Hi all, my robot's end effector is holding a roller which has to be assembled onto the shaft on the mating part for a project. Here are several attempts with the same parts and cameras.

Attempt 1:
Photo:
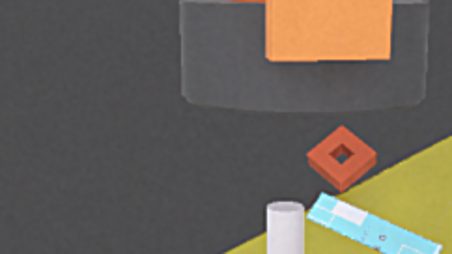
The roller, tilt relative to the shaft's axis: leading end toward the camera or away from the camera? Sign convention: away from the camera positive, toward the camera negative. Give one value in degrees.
0

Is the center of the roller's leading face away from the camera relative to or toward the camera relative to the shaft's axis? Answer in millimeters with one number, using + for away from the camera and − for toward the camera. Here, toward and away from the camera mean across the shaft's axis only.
-6.1
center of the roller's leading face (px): x=303, y=97
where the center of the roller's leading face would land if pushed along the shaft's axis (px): x=303, y=214

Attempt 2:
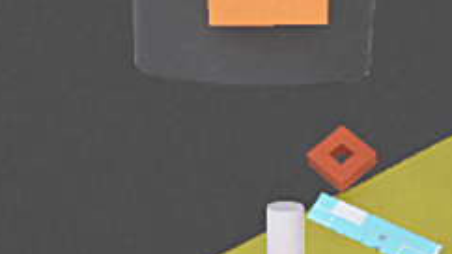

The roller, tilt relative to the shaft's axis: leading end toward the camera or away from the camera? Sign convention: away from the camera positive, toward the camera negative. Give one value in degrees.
2

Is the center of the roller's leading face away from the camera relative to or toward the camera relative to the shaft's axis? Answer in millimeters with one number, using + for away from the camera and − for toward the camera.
0.3
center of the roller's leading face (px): x=252, y=67
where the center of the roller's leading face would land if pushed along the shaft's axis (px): x=255, y=206

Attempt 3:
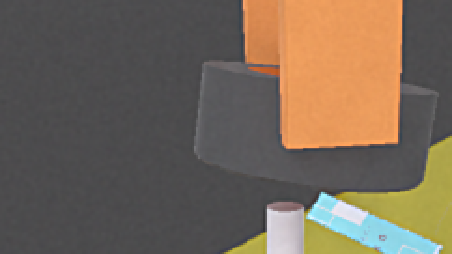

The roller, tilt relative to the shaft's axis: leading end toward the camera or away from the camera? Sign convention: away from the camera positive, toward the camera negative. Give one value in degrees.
-3

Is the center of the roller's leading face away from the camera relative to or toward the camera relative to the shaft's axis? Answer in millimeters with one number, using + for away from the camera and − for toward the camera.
-2.5
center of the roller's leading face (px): x=308, y=166
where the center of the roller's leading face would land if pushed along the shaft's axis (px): x=308, y=209

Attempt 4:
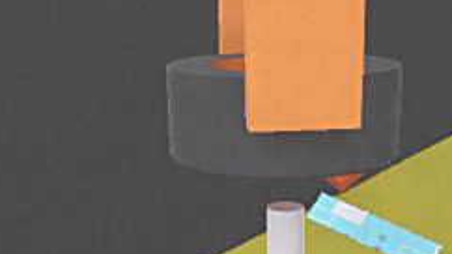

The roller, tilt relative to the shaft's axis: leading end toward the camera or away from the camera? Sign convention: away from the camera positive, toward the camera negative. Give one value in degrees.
0

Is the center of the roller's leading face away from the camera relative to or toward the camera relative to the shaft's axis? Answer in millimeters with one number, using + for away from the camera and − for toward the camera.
0.0
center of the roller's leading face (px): x=284, y=152
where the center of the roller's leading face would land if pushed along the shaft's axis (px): x=285, y=206

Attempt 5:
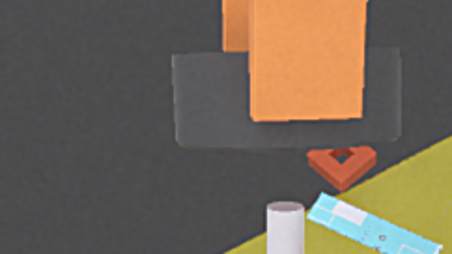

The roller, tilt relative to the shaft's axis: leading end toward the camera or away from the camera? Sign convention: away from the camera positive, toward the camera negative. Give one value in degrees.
-7

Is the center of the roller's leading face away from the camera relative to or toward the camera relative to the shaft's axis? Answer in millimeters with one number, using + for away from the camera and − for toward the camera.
3.5
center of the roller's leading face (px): x=288, y=140
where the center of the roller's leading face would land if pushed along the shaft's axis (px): x=288, y=202

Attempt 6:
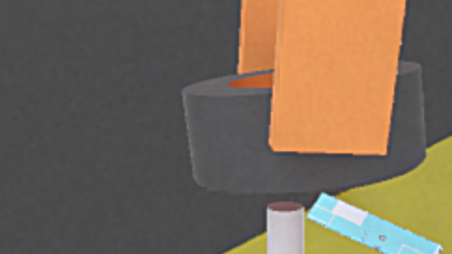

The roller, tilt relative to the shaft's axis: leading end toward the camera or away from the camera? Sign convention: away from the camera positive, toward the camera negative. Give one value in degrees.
-1

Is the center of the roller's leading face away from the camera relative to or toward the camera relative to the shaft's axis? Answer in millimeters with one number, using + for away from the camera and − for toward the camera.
-4.1
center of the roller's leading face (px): x=309, y=166
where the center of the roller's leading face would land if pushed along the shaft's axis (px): x=309, y=212

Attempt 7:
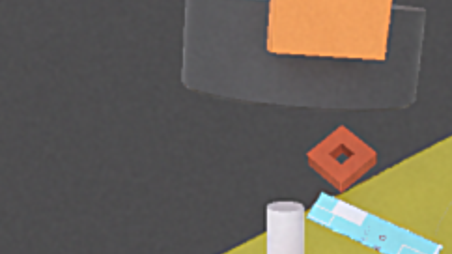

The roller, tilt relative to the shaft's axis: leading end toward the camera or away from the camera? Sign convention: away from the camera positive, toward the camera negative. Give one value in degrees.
0

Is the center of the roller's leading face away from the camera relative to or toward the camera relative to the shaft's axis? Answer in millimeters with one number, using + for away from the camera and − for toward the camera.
-0.2
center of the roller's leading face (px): x=298, y=92
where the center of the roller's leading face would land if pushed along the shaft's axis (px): x=298, y=206

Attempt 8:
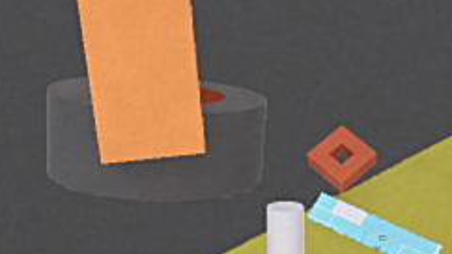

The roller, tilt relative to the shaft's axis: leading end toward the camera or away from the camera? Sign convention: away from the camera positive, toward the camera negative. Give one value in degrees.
1

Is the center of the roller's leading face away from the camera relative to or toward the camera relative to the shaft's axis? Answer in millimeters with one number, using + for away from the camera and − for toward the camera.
13.8
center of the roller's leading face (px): x=156, y=174
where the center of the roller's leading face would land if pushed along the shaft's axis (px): x=157, y=193
